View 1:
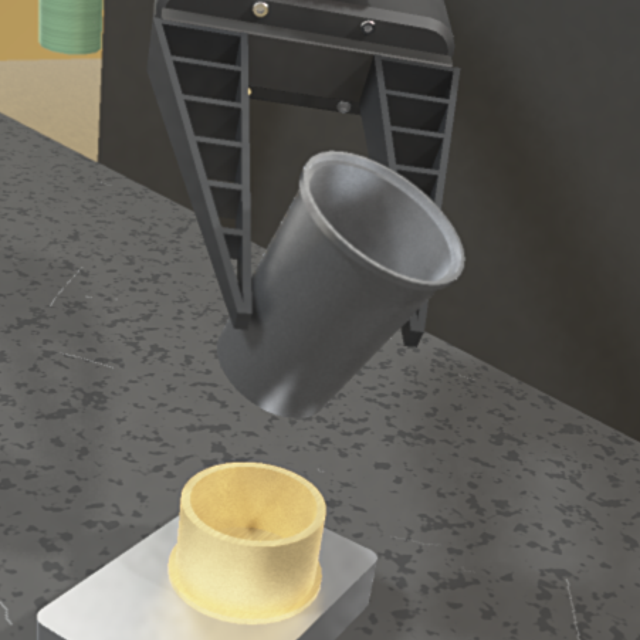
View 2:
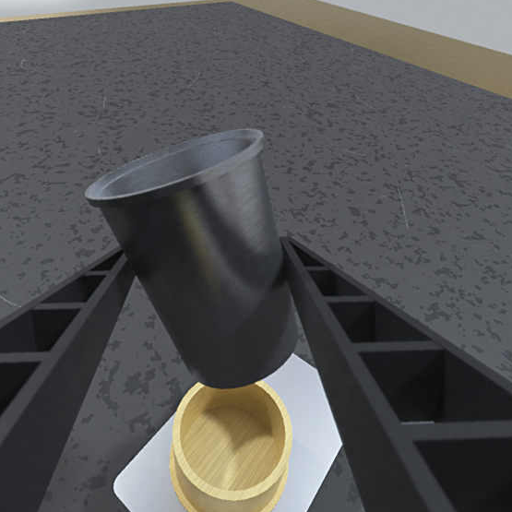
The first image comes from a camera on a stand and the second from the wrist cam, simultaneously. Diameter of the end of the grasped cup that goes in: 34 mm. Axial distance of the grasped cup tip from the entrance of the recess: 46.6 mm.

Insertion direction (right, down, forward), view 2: [-0.06, 0.79, 0.61]
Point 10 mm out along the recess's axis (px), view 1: (257, 473)
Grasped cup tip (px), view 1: (274, 367)
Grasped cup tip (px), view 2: (241, 341)
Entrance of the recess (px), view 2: (232, 428)
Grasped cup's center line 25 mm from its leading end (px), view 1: (319, 305)
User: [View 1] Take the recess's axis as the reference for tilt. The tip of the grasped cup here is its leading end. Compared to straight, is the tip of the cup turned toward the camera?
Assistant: No
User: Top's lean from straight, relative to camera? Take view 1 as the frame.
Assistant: 15.2° toward the camera.
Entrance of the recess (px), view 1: (254, 501)
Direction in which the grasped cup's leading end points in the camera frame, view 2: [0.29, 0.90, 0.33]
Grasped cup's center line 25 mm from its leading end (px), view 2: (214, 269)
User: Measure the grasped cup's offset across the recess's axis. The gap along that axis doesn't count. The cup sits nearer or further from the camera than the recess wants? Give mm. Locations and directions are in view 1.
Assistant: Nearer, 5 mm.
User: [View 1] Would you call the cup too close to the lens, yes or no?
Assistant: Yes
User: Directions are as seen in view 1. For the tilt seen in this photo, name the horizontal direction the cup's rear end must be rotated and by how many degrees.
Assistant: Left, 22.4°
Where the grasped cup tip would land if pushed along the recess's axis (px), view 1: (255, 511)
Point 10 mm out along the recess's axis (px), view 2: (234, 415)
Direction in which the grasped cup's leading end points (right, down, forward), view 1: [-0.49, 0.65, 0.58]
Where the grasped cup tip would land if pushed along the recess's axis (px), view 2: (232, 414)
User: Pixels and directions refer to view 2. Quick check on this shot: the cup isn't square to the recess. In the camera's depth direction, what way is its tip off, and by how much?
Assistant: Toward the camera, 15.2°
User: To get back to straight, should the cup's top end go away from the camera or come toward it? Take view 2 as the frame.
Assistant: Toward
